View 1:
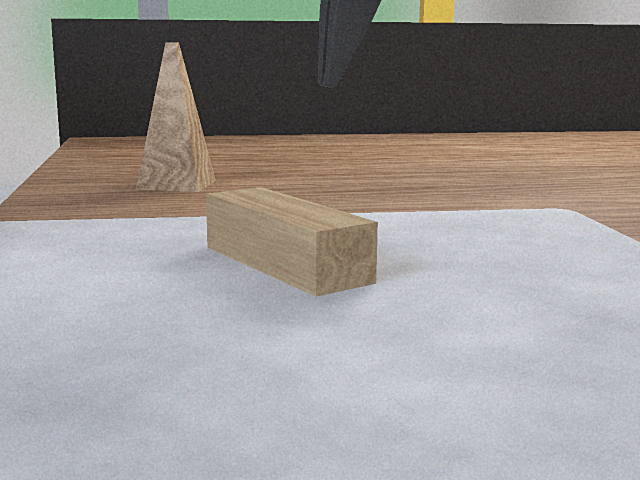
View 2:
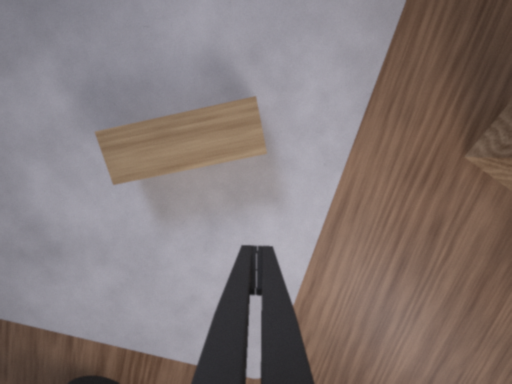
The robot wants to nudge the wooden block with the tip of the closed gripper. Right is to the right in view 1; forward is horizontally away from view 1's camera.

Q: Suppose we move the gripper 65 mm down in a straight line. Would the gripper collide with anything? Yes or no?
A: No
